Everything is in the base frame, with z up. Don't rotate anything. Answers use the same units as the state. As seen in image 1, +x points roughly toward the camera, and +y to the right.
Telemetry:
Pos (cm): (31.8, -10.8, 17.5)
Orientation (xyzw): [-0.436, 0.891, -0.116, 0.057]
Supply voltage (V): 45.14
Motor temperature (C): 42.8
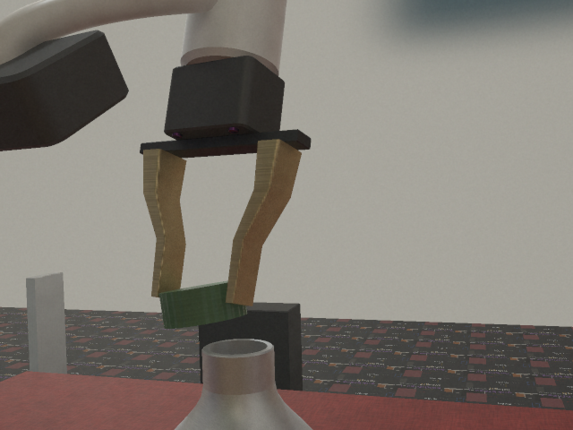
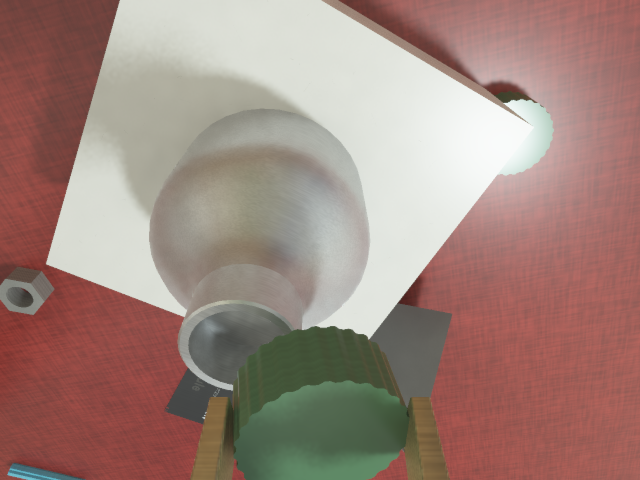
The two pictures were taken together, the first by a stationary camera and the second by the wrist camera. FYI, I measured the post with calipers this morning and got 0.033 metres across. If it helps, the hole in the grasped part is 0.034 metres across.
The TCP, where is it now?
(31.8, -10.8, 17.5)
